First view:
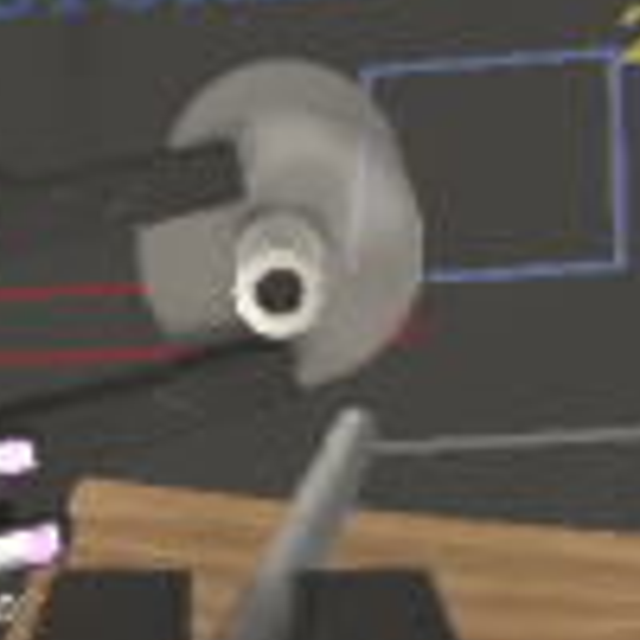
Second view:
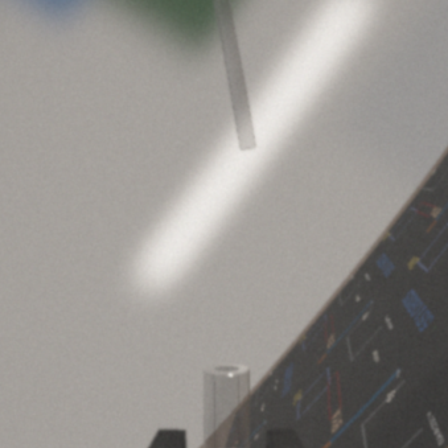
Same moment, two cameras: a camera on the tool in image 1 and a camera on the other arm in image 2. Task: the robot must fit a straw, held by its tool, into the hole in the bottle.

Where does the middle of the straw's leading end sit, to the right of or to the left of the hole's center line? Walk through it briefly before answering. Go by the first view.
Tip at (356, 432), hole at (278, 292)
Gap along the axis ≈ 65.3 mm
Pushed straight in, it lands at (344, 322)
Its miss has a component of 66.2 px to the right
Scale that way ≈ 6.95 px/mm
Offset = 66.2 / 6.95 = 9.5 mm
So: right
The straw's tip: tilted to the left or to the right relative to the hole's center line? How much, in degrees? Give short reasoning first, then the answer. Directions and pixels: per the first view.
Tip at (356, 432)
50 mm back along its center line: (332, 482)
If it were straight, that would be at (368, 556)
The difference has a component of 36.6 px to the left
At about 10.33 px/mm, that's 36.6 / 10.33 = 3.5 mm
Its back end leans asin(3.5 / 50) = 4° that way, so its tip points to the right
So: 4° right
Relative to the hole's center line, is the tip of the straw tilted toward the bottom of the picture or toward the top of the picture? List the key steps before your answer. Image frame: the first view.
Tip at (356, 432)
50 mm back along its center line: (332, 482)
If it were straight, that would be at (368, 556)
The difference has a component of 72.3 px toward the top of the picture
At about 9.74 px/mm, that's 72.3 / 9.74 = 7.4 mm
Its back end leans asin(7.4 / 50) = 9° that way, so its tip points toward the bottom of the picture
So: down
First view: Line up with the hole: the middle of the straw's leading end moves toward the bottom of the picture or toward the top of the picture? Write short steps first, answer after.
Tip at (356, 432), hole at (278, 292)
Gap along the axis ≈ 65.3 mm
Pushed straight in, it lands at (344, 322)
Its miss has a component of 29.5 px toward the bottom of the picture
Scale that way ≈ 6.75 px/mm
Offset = 29.5 / 6.75 = 4.4 mm
So: up
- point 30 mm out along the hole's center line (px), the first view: (277, 335)
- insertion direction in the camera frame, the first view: [0.02, 0.05, 1.00]
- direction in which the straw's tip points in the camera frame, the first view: [0.09, 0.19, 0.98]
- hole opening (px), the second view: (226, 368)
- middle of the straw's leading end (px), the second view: (248, 148)
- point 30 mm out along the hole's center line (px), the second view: (226, 265)
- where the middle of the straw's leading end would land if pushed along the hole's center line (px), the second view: (248, 362)
